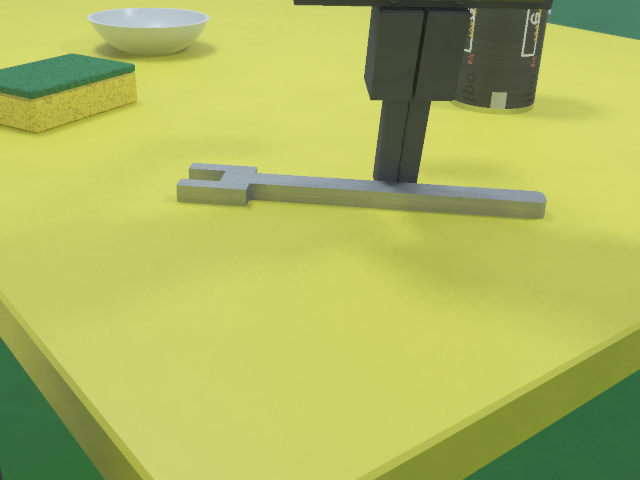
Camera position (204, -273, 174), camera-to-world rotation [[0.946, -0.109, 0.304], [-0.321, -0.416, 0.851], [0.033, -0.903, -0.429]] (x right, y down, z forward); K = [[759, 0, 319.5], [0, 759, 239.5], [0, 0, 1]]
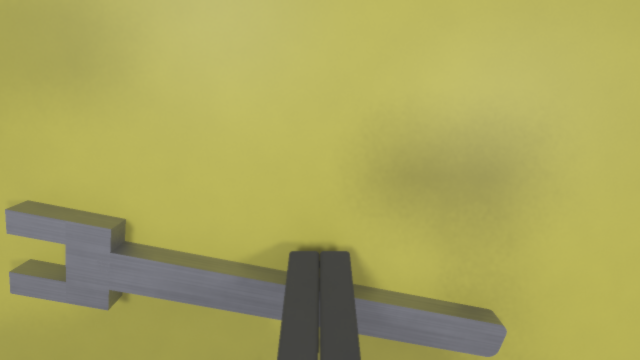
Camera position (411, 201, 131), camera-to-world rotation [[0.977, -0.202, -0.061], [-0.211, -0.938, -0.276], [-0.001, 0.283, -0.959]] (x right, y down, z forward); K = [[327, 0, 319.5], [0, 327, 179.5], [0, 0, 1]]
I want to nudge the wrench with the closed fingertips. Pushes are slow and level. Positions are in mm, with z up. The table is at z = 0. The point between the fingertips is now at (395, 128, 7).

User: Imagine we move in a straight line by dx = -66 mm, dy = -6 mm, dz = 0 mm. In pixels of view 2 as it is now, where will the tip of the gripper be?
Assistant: (177, 302)

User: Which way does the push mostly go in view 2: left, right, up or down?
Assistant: left

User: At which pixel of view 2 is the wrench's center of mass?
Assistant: (245, 288)

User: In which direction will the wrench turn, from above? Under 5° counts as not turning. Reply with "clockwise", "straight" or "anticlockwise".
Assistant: straight
